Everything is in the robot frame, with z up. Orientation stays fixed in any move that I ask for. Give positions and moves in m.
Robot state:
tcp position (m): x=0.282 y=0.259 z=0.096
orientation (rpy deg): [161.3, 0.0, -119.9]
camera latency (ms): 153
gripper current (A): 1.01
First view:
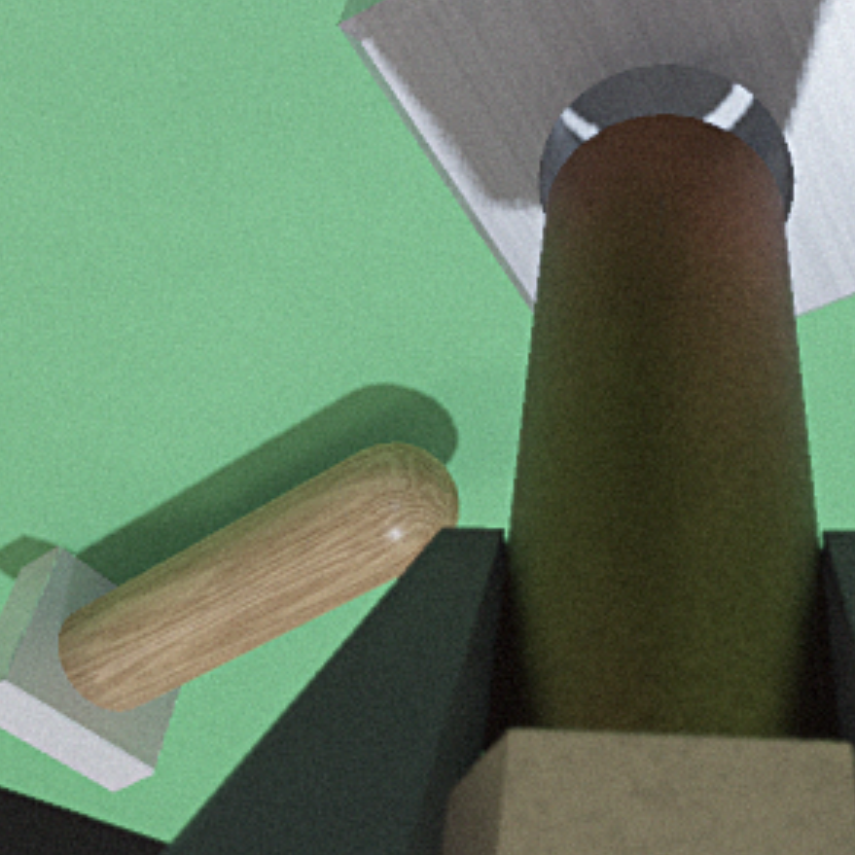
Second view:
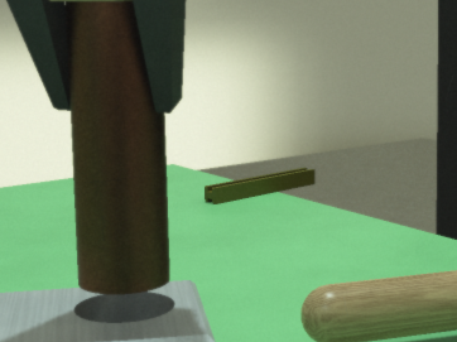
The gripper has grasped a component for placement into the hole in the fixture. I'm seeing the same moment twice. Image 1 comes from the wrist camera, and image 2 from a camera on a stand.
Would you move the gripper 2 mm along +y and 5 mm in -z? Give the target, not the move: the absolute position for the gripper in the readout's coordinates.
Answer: x=0.282 y=0.261 z=0.091
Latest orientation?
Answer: [161.3, 0.0, -119.9]
